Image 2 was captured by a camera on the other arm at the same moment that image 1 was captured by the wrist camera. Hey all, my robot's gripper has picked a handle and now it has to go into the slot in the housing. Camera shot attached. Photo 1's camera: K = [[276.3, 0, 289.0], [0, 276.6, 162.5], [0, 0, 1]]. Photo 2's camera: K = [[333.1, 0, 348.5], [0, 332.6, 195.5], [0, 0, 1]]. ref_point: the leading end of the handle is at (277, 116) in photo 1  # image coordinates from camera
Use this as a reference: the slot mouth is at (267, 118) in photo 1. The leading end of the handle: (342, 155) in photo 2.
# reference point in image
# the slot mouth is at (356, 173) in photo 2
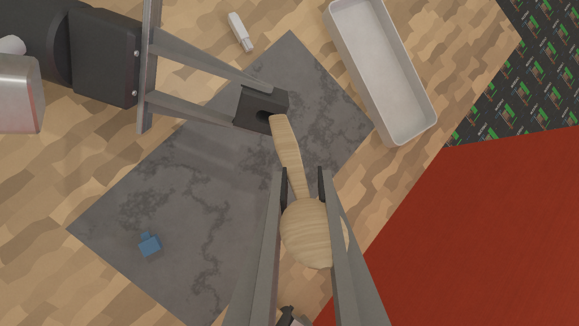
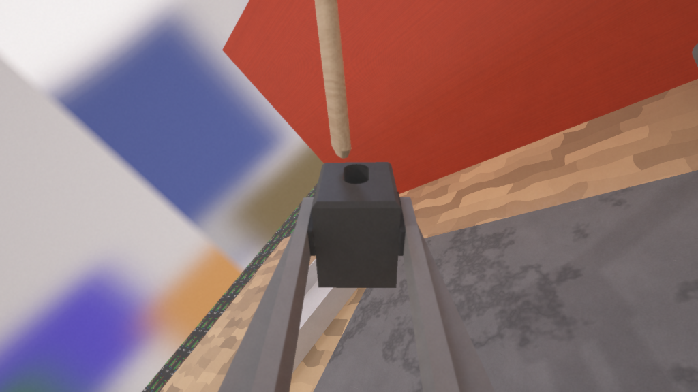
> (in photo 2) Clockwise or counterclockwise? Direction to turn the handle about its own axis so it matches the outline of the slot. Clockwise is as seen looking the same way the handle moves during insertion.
Clockwise

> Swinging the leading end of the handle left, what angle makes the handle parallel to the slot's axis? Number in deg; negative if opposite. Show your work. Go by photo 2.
Leading end at (342, 155)
50 mm back along its center line: (329, 34)
If it were straight, that would be at (337, 33)
The difference has a component of 9.1 px left
At about 2.55 px/mm, that's 9.1 / 2.55 = 3.6 mm
Its tail end leans asin(3.6 / 50) = 4° that way, so its leading end points right
So: 4

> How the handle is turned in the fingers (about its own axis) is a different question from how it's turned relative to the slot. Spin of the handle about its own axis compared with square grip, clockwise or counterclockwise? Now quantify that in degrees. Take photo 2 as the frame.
0°

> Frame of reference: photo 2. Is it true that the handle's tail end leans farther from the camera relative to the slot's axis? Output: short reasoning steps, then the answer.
If it were straight, the handle would be seen about 69° from end-on
It's seen about 74° from end-on
Its tail end leans 74 - 69 = 5° farther from the camera, so its leading end points closer to the camera
So: Yes

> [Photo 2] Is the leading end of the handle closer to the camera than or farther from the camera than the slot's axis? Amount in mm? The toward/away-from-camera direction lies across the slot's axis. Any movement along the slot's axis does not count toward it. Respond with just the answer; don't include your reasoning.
Farther, 6.9 mm

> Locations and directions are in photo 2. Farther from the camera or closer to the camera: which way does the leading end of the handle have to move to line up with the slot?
Closer

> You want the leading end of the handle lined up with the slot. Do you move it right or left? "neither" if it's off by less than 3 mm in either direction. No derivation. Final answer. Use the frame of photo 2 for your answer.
Right

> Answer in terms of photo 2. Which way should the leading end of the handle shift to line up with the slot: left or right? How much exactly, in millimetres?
Right, 6.2 mm
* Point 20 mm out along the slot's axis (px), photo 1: (267, 127)
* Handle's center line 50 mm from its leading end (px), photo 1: (284, 139)
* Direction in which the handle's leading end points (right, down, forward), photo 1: [-0.14, -0.48, 0.87]
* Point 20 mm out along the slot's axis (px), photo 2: (355, 129)
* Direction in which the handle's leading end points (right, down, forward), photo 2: [0.09, 0.91, 0.39]
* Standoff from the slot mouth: 6.0 mm
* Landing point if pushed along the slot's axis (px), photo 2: (342, 167)
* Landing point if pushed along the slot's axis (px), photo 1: (277, 113)
